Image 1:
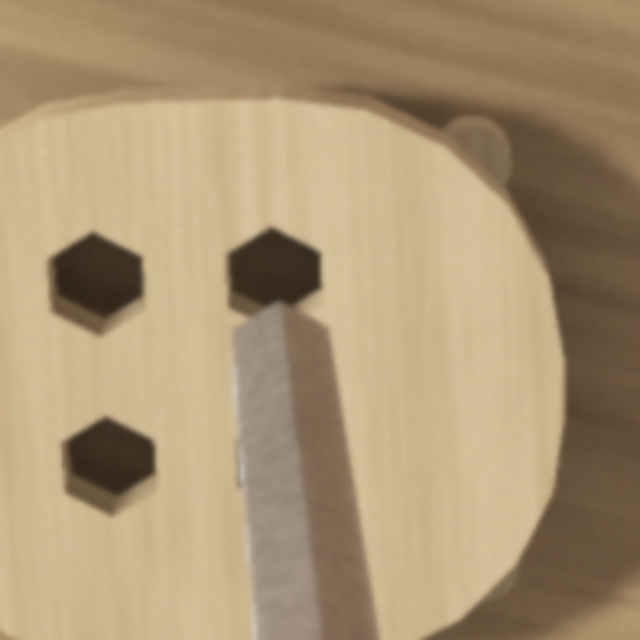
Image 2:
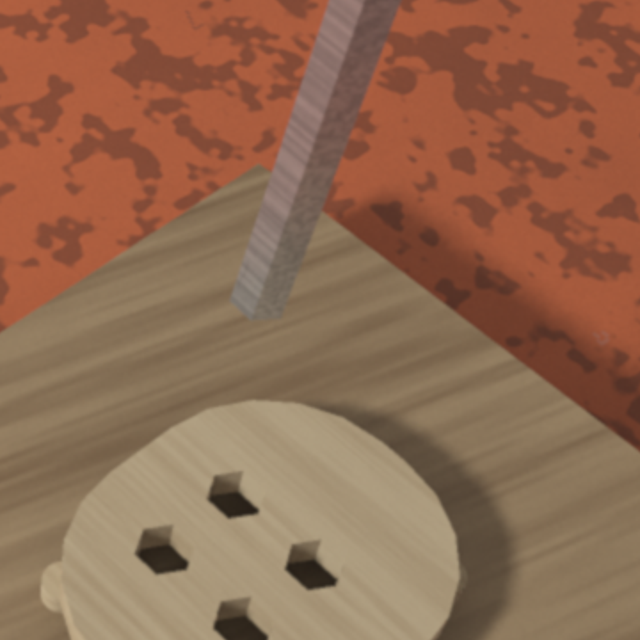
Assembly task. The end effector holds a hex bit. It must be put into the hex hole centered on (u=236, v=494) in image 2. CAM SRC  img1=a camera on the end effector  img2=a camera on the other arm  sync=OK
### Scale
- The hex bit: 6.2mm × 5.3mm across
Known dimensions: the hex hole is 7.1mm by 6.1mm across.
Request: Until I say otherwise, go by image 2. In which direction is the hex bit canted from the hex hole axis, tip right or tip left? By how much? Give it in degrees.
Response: left, 5 degrees

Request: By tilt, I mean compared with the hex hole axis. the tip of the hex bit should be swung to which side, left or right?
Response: right

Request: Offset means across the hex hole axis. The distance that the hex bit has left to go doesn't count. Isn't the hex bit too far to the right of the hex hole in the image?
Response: No

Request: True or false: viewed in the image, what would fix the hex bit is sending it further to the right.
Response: True

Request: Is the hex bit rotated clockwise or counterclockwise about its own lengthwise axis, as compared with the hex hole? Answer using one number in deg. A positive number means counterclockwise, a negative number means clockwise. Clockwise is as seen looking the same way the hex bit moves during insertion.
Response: -1

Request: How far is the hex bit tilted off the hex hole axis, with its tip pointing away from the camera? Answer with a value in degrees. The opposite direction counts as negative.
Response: -1

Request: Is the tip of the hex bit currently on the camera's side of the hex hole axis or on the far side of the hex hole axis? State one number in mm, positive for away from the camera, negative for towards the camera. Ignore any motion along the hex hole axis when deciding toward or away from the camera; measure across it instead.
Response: 3.3
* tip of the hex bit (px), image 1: (280, 352)
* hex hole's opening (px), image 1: (274, 279)
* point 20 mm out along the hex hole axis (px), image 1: (264, 370)
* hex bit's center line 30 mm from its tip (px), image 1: (306, 565)
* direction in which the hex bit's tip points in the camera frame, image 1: [-0.10, -0.45, 0.89]
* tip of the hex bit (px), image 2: (258, 301)
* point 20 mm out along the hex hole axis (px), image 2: (262, 387)
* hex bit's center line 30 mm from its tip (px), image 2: (341, 65)
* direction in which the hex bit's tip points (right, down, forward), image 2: [-0.11, 0.56, 0.82]
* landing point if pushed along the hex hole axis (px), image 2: (221, 467)
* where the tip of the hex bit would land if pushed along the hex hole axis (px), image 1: (293, 220)

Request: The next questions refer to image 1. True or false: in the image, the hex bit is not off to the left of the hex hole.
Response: True
